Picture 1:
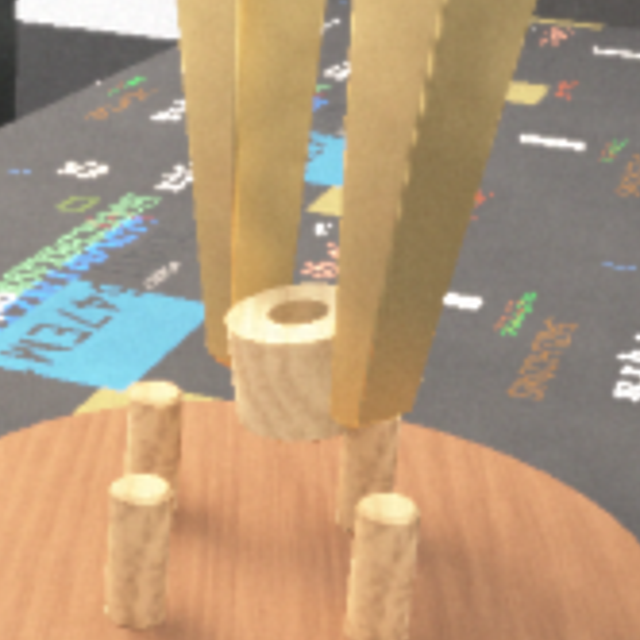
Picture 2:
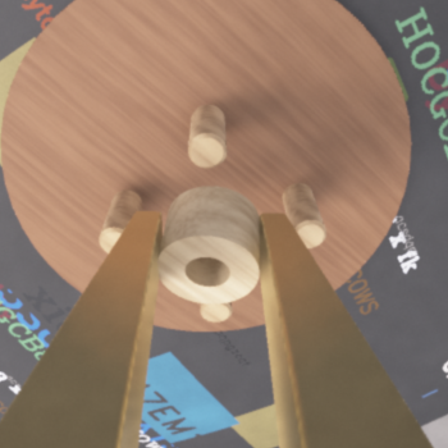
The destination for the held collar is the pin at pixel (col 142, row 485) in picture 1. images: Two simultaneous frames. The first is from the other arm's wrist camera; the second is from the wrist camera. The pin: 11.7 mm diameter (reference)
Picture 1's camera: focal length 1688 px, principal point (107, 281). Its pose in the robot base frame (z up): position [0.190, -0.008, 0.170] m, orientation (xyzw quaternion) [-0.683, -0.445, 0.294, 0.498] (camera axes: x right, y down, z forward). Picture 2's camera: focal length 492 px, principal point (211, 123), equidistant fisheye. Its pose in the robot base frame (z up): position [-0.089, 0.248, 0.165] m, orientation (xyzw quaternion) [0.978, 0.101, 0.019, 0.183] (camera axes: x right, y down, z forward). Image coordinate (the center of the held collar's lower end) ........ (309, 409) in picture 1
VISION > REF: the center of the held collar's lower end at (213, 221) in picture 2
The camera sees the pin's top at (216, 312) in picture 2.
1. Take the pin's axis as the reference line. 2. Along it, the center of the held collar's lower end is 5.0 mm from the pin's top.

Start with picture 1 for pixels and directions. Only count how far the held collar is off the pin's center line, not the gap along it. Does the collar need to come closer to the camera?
Yes.
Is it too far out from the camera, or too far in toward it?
Too far out from the camera, 30 mm.
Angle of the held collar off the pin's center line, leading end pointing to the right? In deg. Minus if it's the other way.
10
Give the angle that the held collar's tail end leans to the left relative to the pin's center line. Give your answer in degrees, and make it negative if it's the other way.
10
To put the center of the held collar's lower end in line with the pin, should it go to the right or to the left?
Left
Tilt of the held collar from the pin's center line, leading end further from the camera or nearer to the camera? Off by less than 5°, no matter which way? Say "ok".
ok
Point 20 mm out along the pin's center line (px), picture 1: (147, 386)
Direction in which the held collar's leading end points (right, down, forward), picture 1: [0.14, 0.92, 0.36]
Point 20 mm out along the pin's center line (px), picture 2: (216, 352)
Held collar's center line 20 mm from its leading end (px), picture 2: (207, 269)
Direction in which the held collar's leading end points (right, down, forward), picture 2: [0.08, -0.51, 0.85]
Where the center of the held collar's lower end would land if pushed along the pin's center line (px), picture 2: (213, 213)
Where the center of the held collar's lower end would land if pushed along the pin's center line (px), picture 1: (307, 431)
